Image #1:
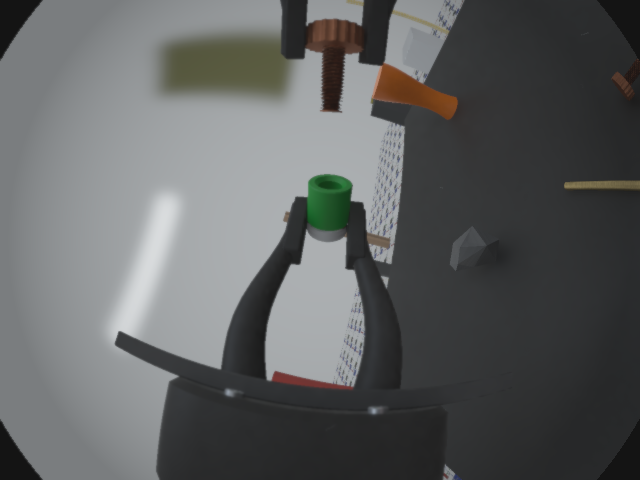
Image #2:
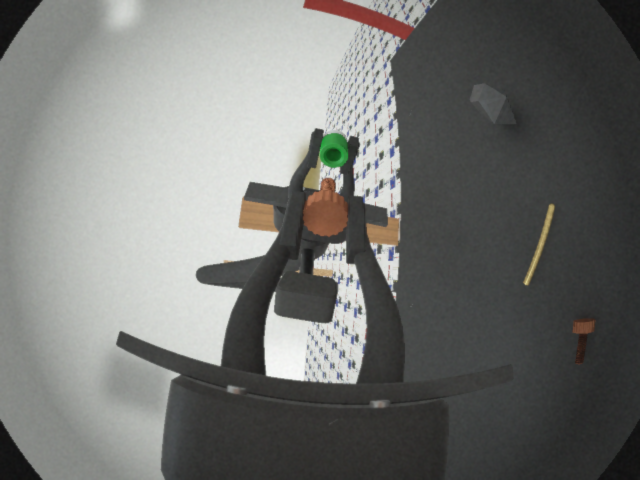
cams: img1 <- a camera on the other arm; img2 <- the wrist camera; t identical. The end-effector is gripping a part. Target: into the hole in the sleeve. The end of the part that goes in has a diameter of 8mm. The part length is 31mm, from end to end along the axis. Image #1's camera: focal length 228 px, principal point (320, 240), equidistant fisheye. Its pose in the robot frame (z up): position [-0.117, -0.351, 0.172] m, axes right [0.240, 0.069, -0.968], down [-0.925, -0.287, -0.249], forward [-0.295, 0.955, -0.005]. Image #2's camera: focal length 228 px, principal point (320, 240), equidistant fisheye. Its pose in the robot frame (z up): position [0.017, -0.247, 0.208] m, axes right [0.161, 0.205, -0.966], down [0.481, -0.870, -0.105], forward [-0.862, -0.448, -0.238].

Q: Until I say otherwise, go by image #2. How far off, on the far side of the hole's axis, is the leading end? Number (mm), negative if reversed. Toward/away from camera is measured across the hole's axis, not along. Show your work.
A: Image #2: leading end at (328, 183), hole at (333, 156)
Image #1: leading end at (330, 112), hole at (330, 182)
Let g be the gap along the axis, d the offset away from image #2's camera, and s the offset to the right in image #2
s ≈ -1.9 mm
In image #2 it looks 14.6 mm out along the axis: 0.47 g + 0.88 d + 0.01 s = 14.6
In image #1 it looks 24.5 mm out along the axis: 0.91 g - 0.41 d + 0.06 s = 24.5
Solving: g = 27.8 mm, d = 1.7 mm
Answer: +1.7
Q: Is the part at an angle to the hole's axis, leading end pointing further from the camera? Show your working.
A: If it were straight, the part would be seen about 35° from end-on
It's seen about 28° from end-on
Its back end leans 35 - 28 = 7° nearer to the camera, so its leading end points further from the camera
Answer: yes
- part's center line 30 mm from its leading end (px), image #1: (334, 30)
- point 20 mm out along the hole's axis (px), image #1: (334, 132)
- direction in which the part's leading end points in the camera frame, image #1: [-0.04, 0.84, 0.54]
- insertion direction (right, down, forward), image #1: [-0.05, 0.77, 0.63]
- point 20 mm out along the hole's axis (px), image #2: (332, 173)
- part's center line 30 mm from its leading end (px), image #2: (325, 217)
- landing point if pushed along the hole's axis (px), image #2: (330, 158)
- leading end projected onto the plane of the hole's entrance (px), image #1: (326, 184)
